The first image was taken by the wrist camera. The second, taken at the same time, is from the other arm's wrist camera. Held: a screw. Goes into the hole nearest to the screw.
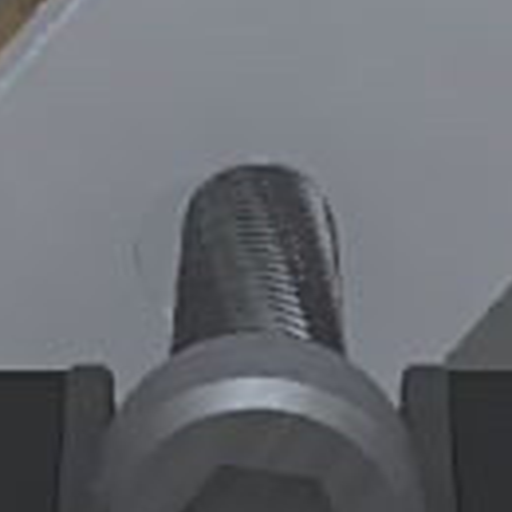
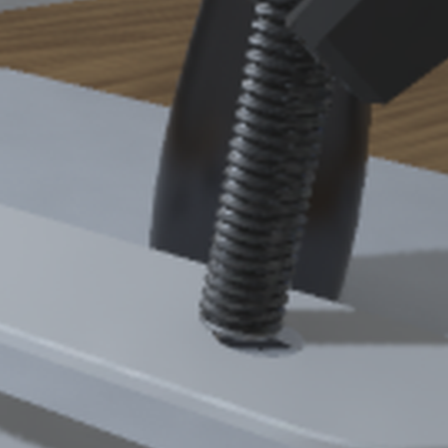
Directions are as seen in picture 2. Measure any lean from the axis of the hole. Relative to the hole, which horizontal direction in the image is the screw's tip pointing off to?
Left

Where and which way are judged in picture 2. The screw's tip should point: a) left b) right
b

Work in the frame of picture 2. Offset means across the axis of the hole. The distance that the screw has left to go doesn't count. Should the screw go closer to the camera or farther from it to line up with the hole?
Closer

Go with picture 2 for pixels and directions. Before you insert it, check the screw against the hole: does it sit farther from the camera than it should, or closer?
Farther
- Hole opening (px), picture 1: (216, 253)
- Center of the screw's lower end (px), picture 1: (259, 230)
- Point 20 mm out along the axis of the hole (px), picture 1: (208, 380)
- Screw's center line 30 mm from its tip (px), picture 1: (257, 461)
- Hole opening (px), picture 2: (258, 336)
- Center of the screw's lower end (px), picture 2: (239, 323)
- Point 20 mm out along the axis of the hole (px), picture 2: (295, 122)
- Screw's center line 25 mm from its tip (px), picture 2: (293, 54)
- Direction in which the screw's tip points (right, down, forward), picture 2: [-0.08, 0.88, 0.47]
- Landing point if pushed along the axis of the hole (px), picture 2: (238, 326)
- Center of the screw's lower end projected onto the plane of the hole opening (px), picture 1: (259, 228)
